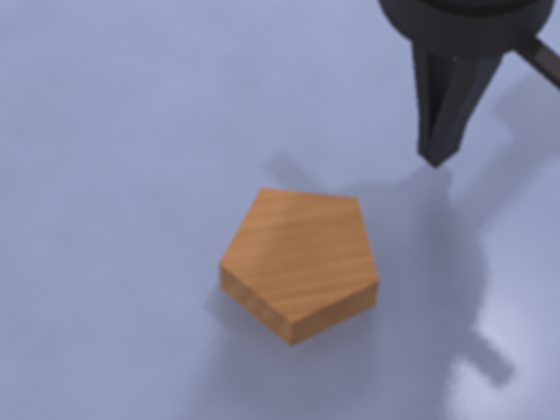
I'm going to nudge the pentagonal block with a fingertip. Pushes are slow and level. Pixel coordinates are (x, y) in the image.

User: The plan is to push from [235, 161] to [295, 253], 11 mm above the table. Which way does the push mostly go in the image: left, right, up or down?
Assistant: down

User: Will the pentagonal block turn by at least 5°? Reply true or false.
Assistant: false
